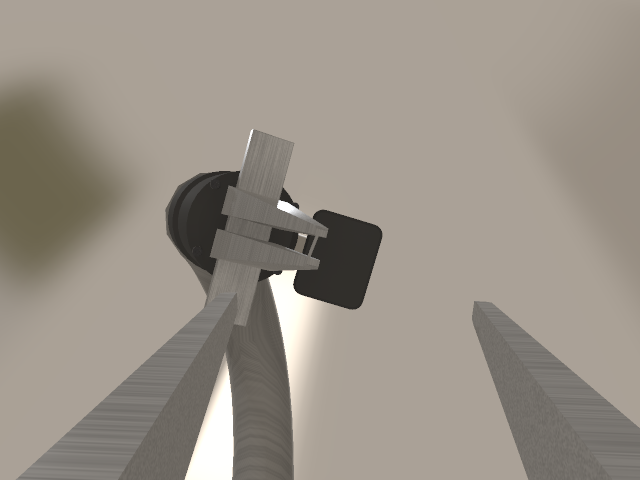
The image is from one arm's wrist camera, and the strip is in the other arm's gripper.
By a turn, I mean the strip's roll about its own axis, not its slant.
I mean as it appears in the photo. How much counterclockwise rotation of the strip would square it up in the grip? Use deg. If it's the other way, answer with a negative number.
7
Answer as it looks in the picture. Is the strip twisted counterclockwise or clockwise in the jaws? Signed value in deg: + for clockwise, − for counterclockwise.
7
